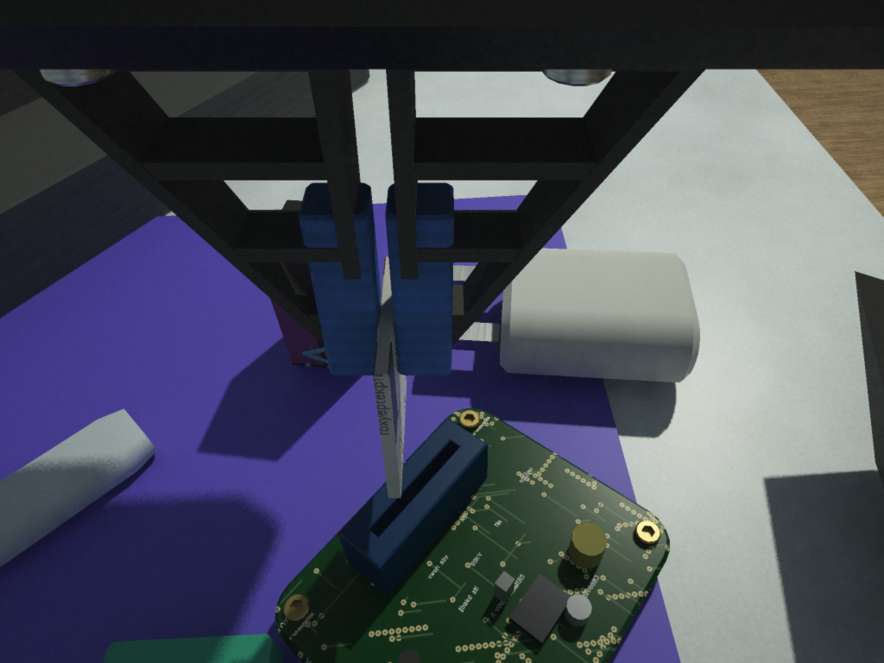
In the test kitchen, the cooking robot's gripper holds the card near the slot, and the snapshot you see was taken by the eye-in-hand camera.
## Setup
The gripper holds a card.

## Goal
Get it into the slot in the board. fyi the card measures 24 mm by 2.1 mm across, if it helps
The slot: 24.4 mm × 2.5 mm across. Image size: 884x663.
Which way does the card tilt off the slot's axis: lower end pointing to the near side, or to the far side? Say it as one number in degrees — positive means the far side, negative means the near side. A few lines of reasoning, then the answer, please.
Lower end at [398, 437]
30 mm back along its center line: [387, 319]
If it were straight, that would be at [378, 322]
The difference has a component of 1.3 px to the far side
At about 4.97 px/mm, that's 1.3 / 4.97 = 0.3 mm
Its upper end leans asin(0.3 / 30) = 1° that way, so its lower end points to the near side
So: -1

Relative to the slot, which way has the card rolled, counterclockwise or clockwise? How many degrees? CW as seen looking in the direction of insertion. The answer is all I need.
39° counterclockwise

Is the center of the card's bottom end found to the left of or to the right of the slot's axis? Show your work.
Lower end at [398, 437], slot at [416, 485]
Gap along the axis ≈ 14.8 mm
Pushed straight in, it lands at [405, 479]
Its miss has a component of 9.7 px left
Scale that way ≈ 5.13 px/mm
Offset = 9.7 / 5.13 = 1.9 mm
So: Left

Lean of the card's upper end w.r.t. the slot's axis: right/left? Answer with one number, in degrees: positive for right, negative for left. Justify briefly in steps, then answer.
Lower end at [398, 437]
30 mm back along its center line: [387, 319]
If it were straight, that would be at [378, 322]
The difference has a component of 9.3 px right
At about 6.97 px/mm, that's 9.3 / 6.97 = 1.3 mm
Its upper end leans asin(1.3 / 30) = 2° that way, so its lower end points left
So: 2

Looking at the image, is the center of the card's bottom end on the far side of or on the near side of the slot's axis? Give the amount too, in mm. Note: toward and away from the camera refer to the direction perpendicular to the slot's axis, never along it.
1.8 mm to the far side
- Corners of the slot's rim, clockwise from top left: [450, 440], [459, 446], [378, 536], [368, 528]
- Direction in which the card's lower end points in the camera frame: [0.00, 0.69, 0.72]
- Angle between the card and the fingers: 0°
